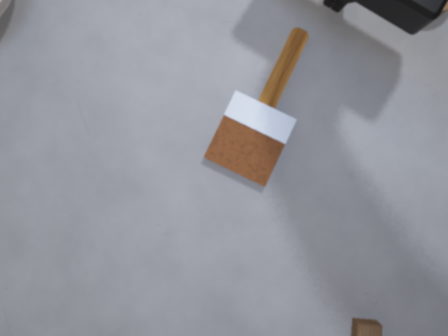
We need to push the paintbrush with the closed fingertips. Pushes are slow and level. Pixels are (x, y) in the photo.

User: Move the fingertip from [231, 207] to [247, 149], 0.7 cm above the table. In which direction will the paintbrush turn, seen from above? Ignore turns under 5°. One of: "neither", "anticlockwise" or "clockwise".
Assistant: neither
